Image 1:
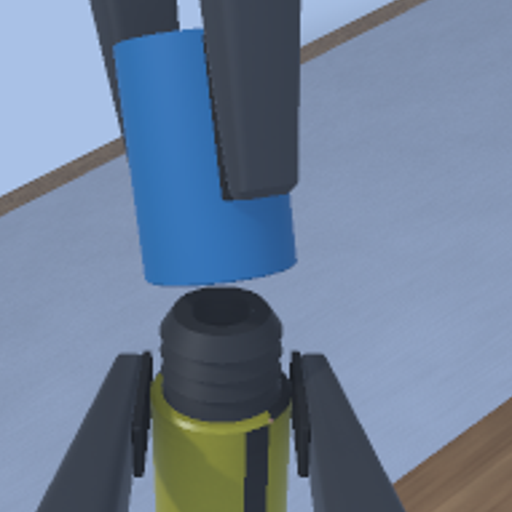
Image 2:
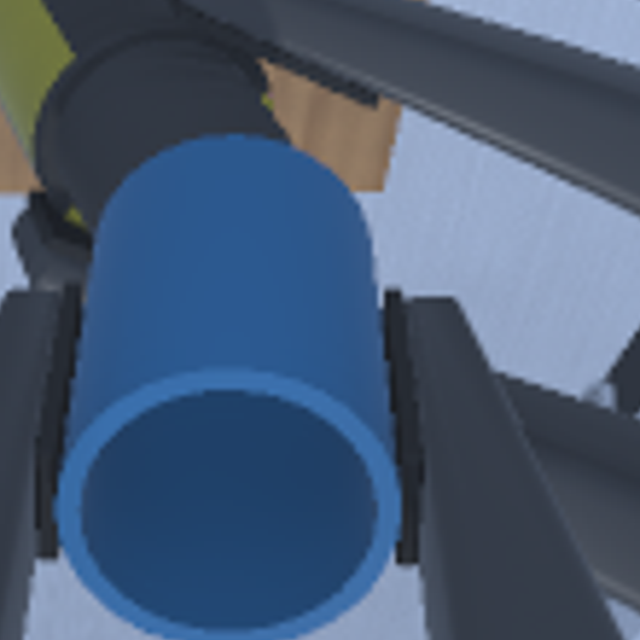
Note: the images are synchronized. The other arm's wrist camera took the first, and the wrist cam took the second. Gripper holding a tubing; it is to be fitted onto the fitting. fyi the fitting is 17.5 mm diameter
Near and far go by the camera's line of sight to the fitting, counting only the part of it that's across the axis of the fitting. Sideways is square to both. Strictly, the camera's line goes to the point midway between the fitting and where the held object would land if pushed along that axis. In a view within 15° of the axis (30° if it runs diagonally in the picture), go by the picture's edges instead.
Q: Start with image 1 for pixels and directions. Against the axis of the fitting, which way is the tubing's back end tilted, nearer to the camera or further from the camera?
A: further

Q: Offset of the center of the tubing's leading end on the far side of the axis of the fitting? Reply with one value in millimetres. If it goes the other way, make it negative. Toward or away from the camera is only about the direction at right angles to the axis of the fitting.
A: 0.0

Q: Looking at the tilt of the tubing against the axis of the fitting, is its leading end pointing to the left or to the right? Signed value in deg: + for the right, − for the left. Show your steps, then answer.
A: Leading end at [221, 271]
30 mm back along its center line: [193, 46]
If it were straight, that would be at [221, 51]
The difference has a component of 28.7 px to the left
At about 8.02 px/mm, that's 28.7 / 8.02 = 3.6 mm
Its back end leans asin(3.6 / 30) = 7° that way, so its leading end points to the right
Answer: 7
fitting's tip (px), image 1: [221, 309]
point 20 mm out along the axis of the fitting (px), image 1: [221, 176]
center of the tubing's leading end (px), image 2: [233, 257]
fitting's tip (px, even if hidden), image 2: [208, 215]
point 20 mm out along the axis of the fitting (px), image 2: [301, 364]
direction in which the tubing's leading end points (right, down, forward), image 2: [-0.01, -0.43, 0.90]
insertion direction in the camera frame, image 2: [-0.35, -0.47, 0.81]
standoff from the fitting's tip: 6.1 mm
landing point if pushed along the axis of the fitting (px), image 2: [207, 216]
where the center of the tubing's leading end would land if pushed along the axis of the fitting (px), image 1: [221, 309]

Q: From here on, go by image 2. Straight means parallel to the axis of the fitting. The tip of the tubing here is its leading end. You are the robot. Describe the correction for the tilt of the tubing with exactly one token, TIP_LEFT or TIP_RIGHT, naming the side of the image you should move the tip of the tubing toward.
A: TIP_LEFT

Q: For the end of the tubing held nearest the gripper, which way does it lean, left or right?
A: left
